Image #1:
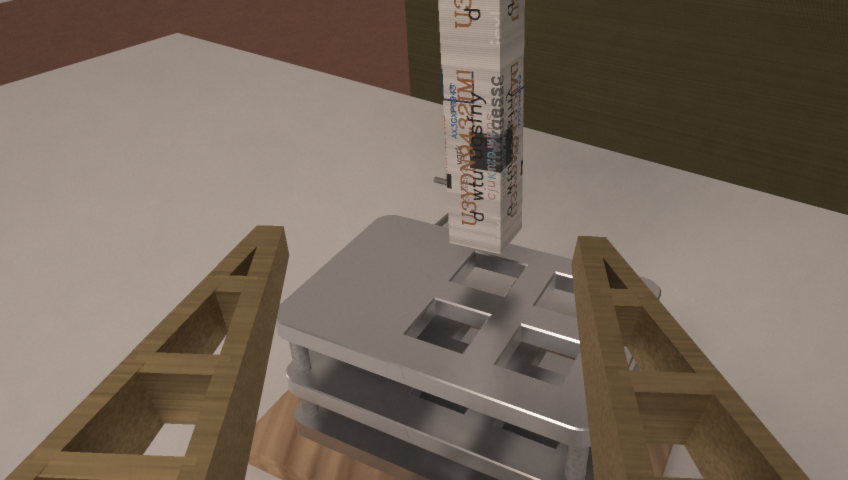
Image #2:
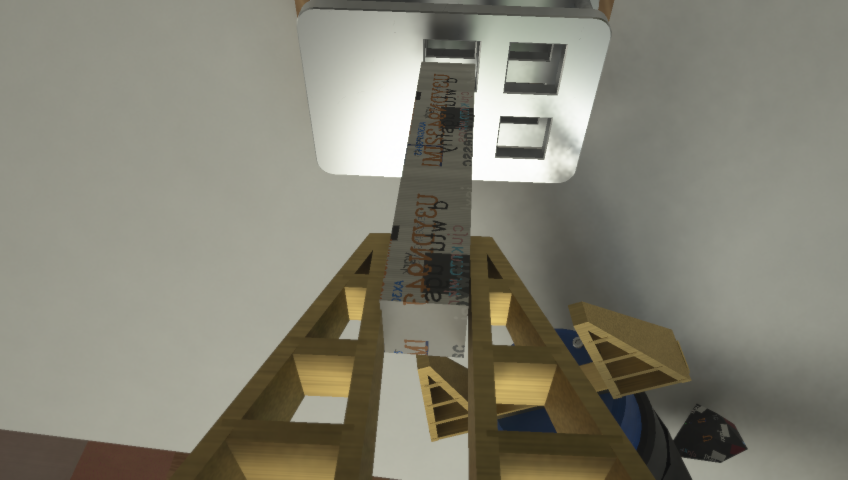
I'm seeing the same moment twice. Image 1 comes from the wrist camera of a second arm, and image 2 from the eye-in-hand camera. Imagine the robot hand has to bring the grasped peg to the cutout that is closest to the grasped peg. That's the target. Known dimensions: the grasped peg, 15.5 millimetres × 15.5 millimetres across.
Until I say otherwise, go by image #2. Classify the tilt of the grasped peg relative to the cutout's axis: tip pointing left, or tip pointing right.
Right

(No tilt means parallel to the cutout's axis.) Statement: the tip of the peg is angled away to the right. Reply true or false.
true

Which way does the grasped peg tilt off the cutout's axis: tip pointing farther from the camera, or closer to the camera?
Farther

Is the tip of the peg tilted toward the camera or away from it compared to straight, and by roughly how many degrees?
Away from the camera, 2°

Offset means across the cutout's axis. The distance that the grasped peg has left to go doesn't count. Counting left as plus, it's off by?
0.9 mm

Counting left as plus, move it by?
-0.9 mm

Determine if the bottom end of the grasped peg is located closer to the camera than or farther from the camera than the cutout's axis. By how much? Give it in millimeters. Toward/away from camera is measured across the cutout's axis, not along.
0.3 mm closer

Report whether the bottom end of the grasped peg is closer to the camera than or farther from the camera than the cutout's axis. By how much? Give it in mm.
0.3 mm closer
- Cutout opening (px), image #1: (488, 272)
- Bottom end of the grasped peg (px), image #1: (486, 235)
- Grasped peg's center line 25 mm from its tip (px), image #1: (484, 154)
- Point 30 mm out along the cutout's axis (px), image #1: (489, 182)
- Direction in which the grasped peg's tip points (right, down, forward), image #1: [0.06, 0.86, 0.50]
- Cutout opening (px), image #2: (451, 66)
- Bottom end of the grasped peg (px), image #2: (447, 87)
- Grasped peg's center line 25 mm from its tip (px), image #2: (442, 134)
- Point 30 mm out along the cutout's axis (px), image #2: (449, 121)
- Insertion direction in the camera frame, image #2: [0.04, -0.72, 0.70]
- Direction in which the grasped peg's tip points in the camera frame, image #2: [0.08, -0.69, 0.72]
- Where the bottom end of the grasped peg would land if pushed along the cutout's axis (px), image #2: (448, 65)
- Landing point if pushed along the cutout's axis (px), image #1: (486, 271)

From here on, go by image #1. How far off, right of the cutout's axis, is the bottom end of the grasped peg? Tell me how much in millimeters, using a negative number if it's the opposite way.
-0.8

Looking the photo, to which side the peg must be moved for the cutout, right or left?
Right
